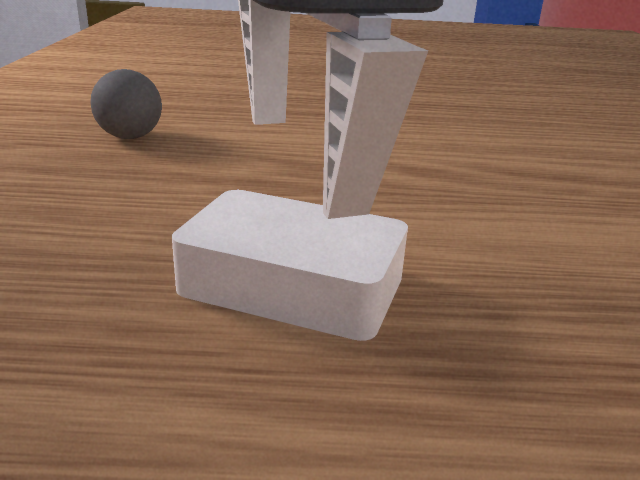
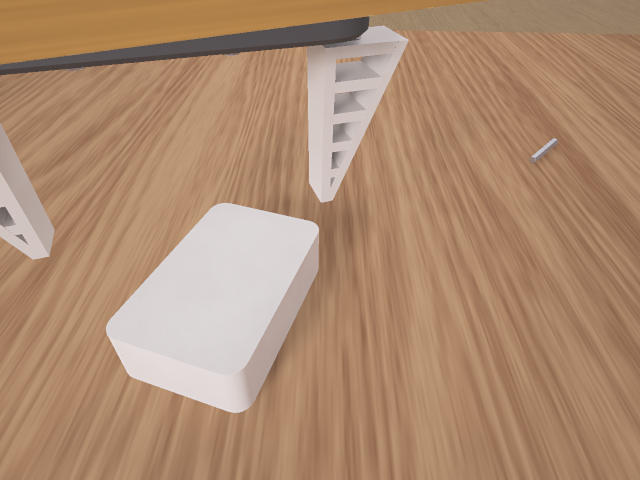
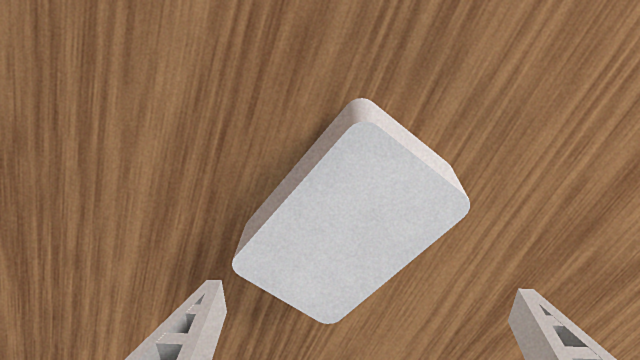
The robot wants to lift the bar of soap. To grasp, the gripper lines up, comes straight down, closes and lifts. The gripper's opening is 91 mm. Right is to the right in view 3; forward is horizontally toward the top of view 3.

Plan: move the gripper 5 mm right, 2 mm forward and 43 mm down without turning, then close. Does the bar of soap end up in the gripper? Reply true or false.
false

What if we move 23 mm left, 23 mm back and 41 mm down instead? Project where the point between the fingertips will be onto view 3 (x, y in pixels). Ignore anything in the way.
(305, 265)

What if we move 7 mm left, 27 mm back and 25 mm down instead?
(340, 302)

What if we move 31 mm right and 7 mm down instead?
(458, 287)

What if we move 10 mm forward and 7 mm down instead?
(367, 261)

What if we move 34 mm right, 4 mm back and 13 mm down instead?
(462, 283)

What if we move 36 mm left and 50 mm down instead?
(276, 210)

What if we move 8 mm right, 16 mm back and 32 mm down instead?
(378, 270)
